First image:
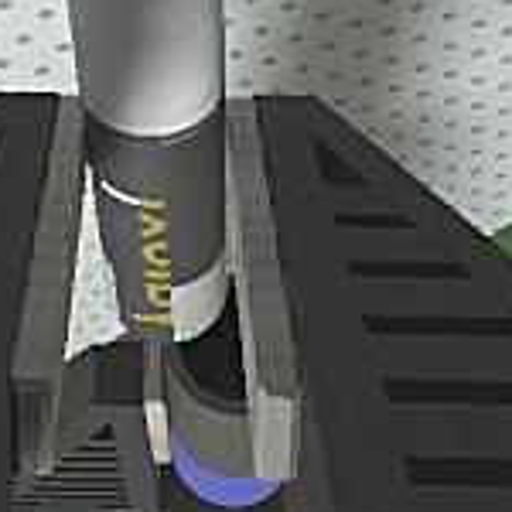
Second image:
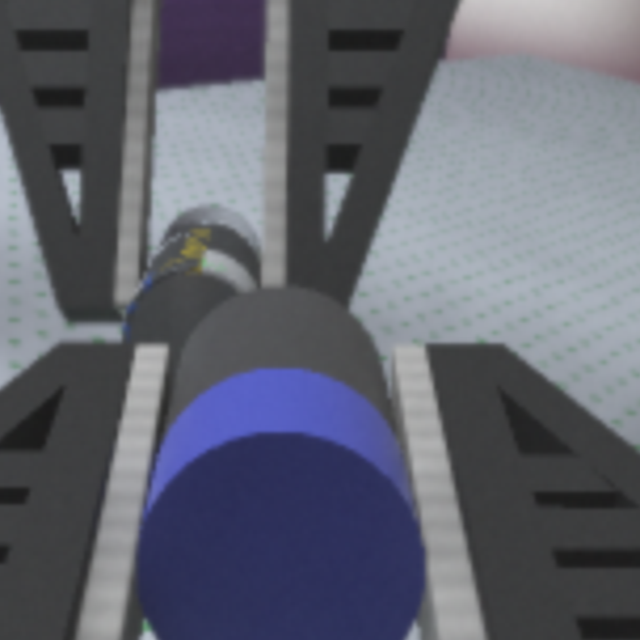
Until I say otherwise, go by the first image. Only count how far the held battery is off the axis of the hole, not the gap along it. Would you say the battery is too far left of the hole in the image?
Yes
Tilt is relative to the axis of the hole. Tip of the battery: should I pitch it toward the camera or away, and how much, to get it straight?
Away, 5°
